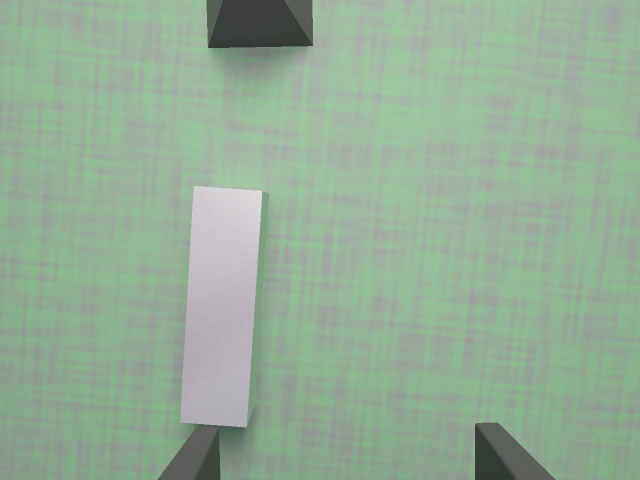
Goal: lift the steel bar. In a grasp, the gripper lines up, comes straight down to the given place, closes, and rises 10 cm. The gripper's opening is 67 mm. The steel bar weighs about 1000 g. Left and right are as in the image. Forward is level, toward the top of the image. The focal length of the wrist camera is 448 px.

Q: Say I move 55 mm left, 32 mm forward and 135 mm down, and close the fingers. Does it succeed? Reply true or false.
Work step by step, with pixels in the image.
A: Open fingertips: (176, 278) and (295, 276)
Their height above the table: 9 mm
Way in: clear.
The fingers overlap it by 20 mm from their tips.
Width at the pads: 37 mm
Once gripped, the pads press on it about 5° from head-on.
Weight: about 1000 g
Center of mass: (226, 302), 13 mm horizontally from the middle of where it's gripped
The pads can hold that.
Answer: true

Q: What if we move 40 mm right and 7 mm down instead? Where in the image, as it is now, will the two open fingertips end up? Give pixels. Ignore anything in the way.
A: (367, 457) and (608, 453)

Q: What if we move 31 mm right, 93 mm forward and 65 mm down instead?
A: (332, 151) and (501, 147)
